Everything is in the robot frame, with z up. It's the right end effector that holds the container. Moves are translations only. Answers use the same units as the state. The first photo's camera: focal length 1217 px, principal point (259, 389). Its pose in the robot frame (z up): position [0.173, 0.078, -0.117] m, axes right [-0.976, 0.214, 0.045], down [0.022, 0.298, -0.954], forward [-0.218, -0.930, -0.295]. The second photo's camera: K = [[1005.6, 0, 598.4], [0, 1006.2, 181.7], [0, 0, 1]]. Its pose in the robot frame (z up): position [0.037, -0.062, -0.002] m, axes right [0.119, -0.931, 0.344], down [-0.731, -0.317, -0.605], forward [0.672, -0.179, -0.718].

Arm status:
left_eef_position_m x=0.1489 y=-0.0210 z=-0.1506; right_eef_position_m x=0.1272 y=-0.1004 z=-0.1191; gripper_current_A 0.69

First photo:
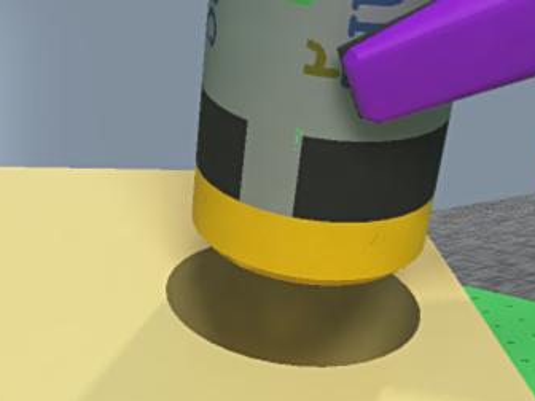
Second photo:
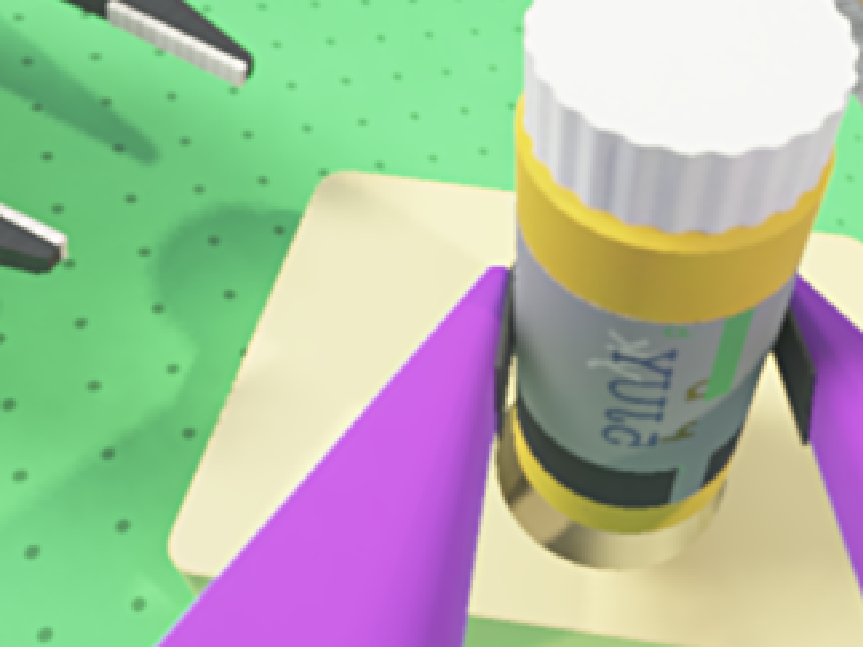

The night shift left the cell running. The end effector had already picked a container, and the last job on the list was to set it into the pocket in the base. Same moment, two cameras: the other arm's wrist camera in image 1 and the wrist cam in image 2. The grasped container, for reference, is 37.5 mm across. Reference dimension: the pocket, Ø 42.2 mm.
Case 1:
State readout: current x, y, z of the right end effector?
x=0.1272 y=-0.1004 z=-0.1191
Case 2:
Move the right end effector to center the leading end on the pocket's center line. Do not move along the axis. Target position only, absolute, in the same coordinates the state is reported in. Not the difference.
x=0.1284 y=-0.0989 z=-0.1195
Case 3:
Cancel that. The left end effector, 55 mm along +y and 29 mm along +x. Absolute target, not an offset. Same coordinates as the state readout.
x=0.1779 y=0.0340 z=-0.1506
